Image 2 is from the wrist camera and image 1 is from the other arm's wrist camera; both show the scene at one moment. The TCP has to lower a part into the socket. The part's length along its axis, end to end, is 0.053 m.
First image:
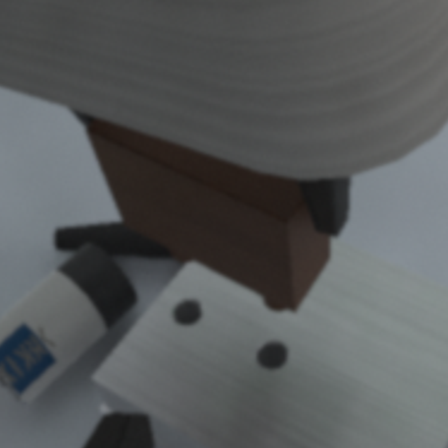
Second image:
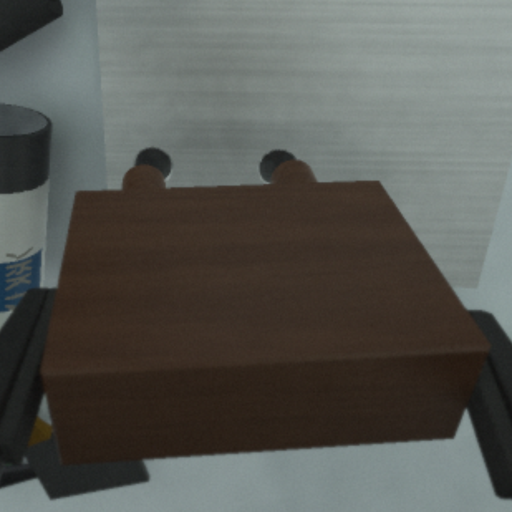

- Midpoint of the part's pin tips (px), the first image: [231, 274]
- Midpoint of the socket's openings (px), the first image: [228, 332]
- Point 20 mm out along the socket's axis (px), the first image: [218, 289]
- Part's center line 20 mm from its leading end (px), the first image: [221, 232]
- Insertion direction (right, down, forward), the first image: [0.04, 0.58, 0.81]
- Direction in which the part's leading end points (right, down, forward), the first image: [0.02, 0.45, 0.89]
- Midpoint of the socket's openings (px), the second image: [215, 167]
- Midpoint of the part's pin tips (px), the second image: [218, 179]
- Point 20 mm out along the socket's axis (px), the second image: [216, 205]
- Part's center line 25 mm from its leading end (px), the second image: [235, 259]
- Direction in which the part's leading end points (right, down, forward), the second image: [-0.08, -0.54, 0.84]
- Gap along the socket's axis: 20.1 mm
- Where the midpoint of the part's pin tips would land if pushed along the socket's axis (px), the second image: [216, 144]
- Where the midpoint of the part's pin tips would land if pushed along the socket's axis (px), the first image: [240, 318]
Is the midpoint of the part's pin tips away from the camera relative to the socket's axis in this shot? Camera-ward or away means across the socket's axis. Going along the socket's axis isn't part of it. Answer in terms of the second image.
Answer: No
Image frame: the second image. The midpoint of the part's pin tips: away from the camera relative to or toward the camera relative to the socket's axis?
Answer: Toward
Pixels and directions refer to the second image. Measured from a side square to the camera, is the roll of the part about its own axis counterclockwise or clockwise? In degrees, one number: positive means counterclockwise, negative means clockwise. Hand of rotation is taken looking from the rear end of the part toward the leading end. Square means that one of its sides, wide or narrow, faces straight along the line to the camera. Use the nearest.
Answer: -11.7
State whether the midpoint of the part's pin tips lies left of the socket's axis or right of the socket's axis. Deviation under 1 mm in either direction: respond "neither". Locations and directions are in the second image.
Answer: neither
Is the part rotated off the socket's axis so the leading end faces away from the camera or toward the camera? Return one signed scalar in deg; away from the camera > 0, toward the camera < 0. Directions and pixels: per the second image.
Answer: -7.4
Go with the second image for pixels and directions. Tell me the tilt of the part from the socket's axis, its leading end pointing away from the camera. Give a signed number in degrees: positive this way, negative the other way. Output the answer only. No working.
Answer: -7.4
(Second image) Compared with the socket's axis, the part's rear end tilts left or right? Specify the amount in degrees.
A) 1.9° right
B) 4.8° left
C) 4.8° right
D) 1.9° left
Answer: C
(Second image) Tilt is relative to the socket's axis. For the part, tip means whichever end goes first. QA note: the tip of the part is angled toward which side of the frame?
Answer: Left
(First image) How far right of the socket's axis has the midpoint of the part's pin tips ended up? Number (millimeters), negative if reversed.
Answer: 4.0
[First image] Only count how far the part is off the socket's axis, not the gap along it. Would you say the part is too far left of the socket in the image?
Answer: No
